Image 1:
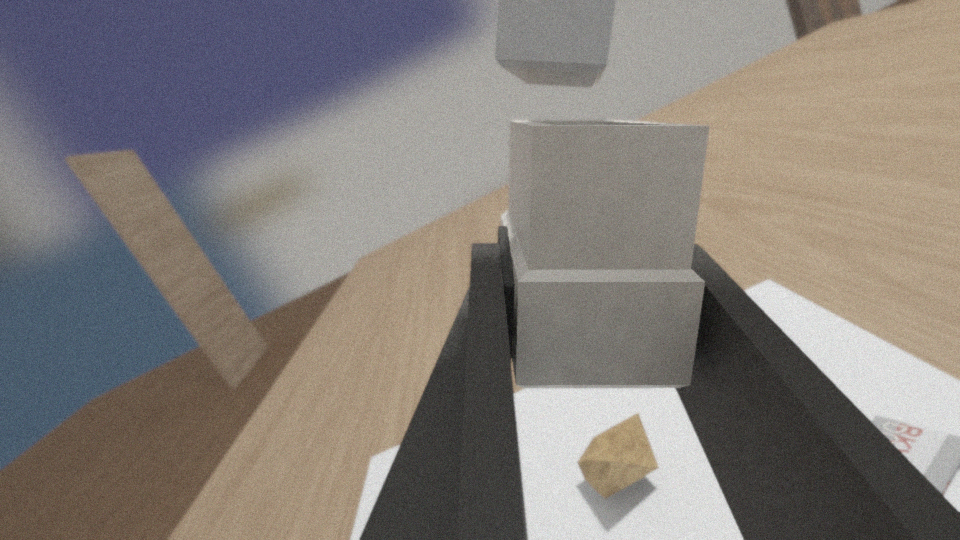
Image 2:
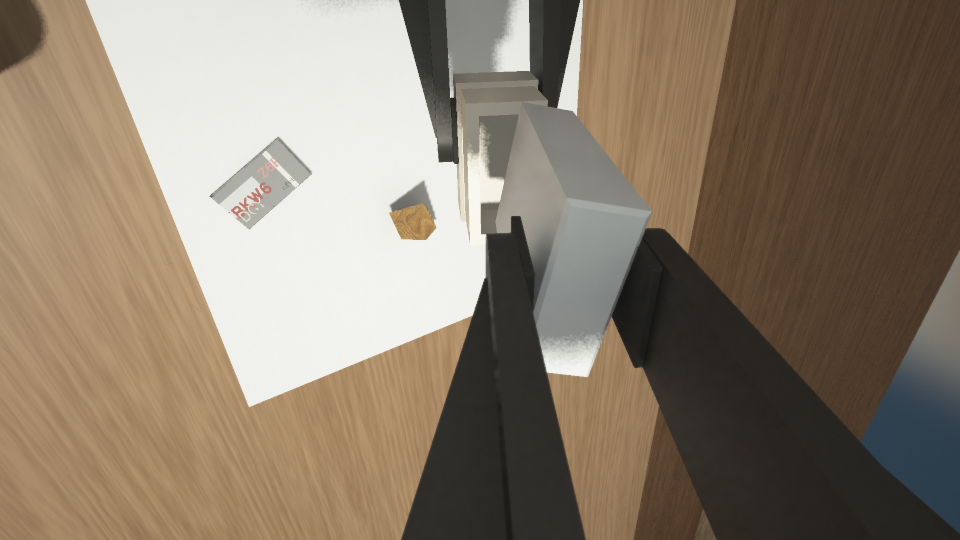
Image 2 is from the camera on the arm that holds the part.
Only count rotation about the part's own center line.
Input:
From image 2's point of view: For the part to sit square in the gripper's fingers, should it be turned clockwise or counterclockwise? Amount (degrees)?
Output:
counterclockwise, 11 degrees
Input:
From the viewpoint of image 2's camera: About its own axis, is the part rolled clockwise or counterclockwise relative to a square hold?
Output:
clockwise
